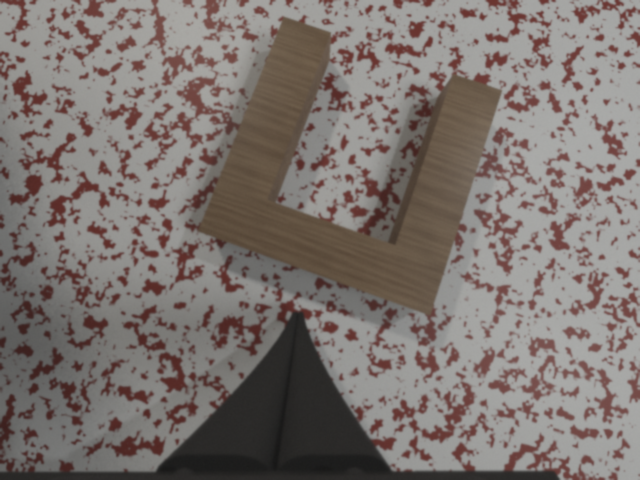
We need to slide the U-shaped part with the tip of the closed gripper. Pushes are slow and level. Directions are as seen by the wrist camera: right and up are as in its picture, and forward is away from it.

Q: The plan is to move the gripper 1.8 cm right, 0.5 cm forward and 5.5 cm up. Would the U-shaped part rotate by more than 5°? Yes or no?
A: No
